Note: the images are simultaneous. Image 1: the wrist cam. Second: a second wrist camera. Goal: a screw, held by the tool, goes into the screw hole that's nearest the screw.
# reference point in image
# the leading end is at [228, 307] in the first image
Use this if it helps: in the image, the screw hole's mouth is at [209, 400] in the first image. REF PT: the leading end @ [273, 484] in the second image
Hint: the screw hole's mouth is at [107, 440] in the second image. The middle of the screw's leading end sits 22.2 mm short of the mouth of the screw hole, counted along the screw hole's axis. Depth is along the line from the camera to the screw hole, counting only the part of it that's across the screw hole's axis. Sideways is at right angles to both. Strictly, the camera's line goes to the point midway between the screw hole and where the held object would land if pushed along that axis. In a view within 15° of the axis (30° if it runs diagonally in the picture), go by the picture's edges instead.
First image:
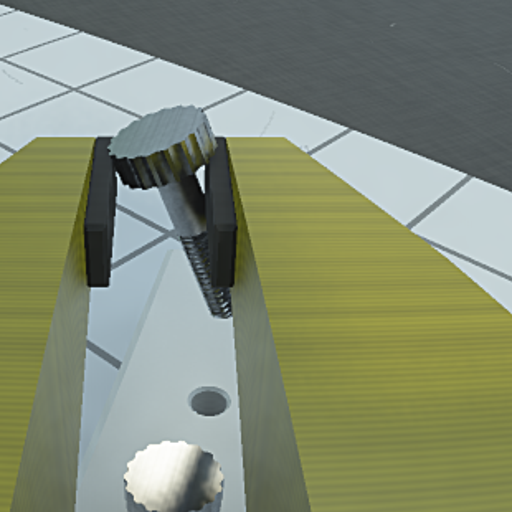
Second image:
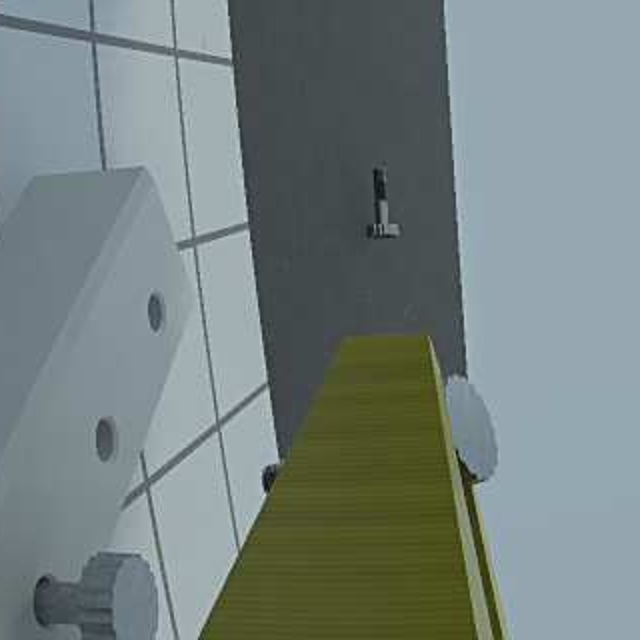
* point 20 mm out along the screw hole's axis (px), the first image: [214, 295]
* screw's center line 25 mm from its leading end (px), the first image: [160, 141]
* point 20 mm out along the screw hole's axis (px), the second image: [257, 438]
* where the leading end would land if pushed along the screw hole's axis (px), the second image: [103, 484]
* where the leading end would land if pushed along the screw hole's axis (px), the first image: [220, 427]
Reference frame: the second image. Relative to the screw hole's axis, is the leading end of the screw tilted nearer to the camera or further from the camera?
further
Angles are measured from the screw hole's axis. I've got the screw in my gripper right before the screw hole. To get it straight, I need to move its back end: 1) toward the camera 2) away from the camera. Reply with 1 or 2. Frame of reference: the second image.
2
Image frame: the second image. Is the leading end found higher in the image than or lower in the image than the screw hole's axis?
lower
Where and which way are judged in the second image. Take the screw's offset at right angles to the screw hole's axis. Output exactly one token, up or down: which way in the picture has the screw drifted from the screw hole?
down
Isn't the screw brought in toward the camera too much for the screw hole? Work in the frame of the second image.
Yes
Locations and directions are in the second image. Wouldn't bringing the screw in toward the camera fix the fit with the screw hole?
No
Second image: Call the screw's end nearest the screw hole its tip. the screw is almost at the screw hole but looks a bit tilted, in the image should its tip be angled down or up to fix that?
its tip should be angled up.
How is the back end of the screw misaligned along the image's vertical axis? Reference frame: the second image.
Tilted up
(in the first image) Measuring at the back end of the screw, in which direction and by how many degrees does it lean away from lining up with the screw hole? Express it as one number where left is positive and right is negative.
+21°
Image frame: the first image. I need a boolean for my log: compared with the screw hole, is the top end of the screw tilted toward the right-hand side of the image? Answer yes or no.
no
